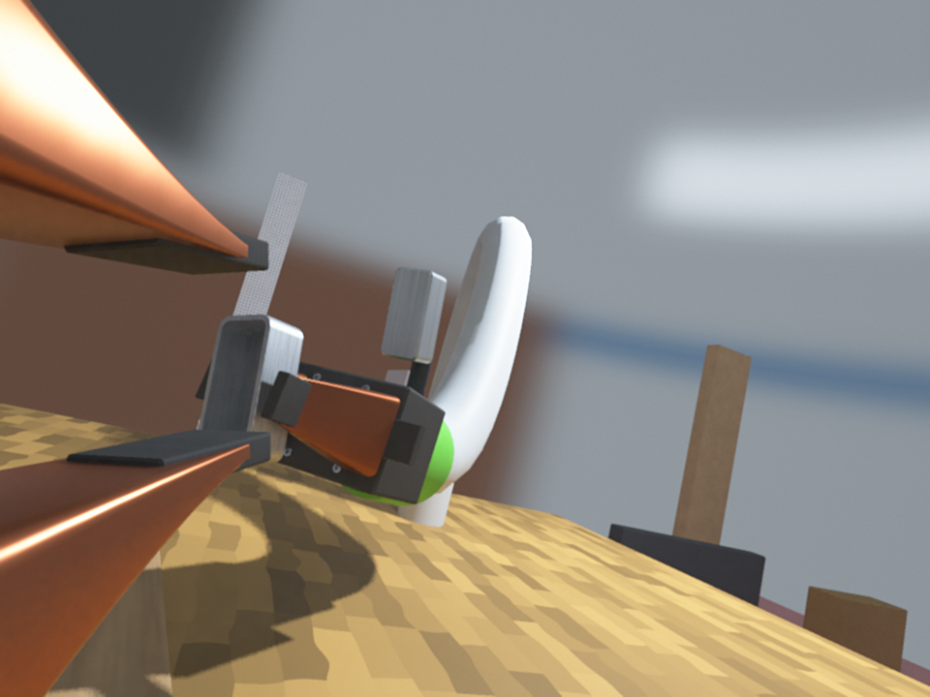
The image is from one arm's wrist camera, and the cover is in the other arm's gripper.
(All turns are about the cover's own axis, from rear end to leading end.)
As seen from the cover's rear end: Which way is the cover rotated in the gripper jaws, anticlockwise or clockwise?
clockwise
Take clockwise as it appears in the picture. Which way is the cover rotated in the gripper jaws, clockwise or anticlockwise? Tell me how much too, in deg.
anticlockwise, 10.2°
